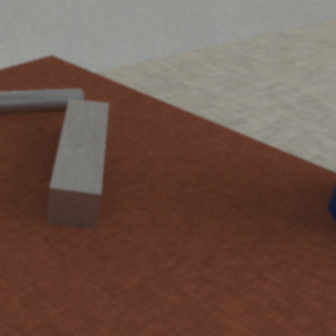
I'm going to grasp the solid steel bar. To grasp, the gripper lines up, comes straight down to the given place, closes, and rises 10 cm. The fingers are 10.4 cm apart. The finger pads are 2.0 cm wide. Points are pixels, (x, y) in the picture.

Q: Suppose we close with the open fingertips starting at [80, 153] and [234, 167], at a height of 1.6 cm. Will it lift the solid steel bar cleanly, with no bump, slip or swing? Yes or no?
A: No
